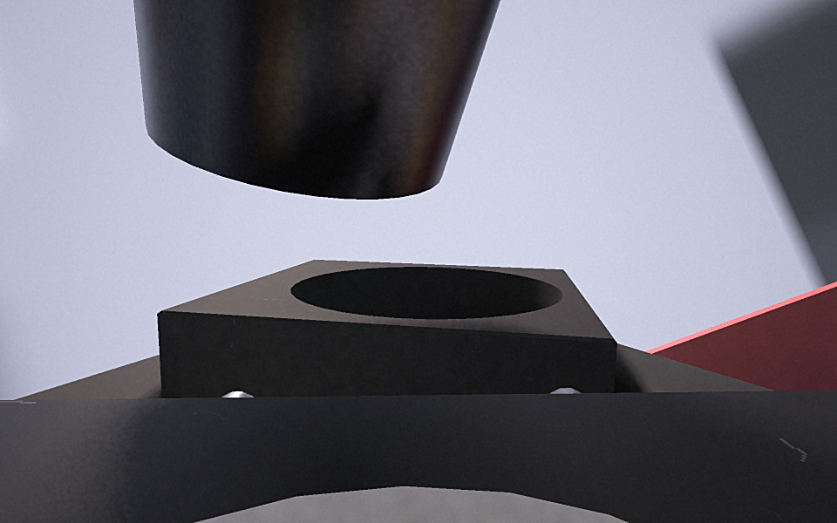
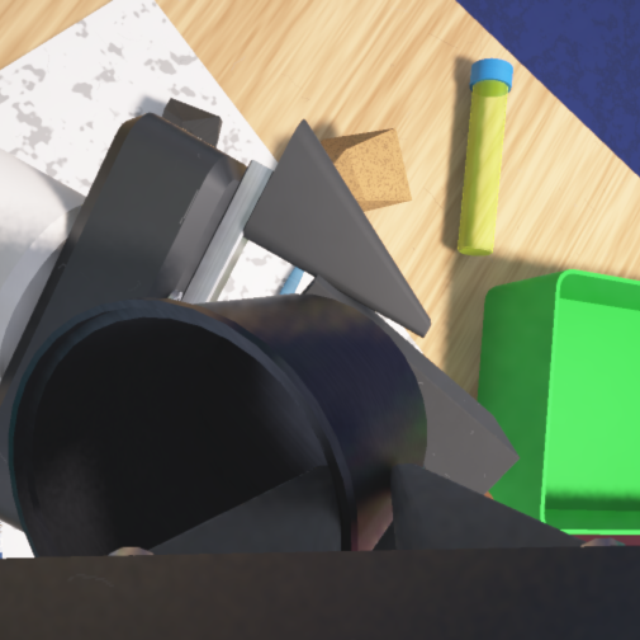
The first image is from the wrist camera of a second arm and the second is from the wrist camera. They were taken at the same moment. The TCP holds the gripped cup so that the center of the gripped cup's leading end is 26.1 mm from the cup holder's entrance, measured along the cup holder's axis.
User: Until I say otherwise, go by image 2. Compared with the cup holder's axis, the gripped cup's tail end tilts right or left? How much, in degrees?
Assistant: Left, 22°

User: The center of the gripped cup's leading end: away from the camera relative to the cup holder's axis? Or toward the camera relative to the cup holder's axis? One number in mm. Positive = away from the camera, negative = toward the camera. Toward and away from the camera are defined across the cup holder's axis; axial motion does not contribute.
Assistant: -23.1

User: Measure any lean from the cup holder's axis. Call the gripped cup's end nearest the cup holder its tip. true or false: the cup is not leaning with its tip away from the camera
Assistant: true

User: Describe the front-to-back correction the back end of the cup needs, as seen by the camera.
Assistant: Leaning toward the camera
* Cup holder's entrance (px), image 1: (426, 286)
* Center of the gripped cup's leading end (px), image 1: (306, 142)
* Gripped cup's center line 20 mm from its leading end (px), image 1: (322, 10)
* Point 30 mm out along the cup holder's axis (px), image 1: (429, 128)
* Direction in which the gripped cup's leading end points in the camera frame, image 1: [-0.22, 0.86, 0.45]
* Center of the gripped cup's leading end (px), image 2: (306, 420)
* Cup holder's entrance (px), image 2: (313, 486)
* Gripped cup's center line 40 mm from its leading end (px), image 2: (170, 501)
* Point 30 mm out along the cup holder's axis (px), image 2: (302, 547)
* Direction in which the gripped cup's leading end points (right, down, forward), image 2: [0.37, -0.22, 0.90]
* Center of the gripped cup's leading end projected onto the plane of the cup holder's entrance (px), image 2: (315, 386)
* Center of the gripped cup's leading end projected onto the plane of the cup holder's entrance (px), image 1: (308, 296)

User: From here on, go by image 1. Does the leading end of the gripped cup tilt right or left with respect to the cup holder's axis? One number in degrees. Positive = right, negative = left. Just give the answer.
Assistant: -10

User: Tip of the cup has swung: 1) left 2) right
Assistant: 1
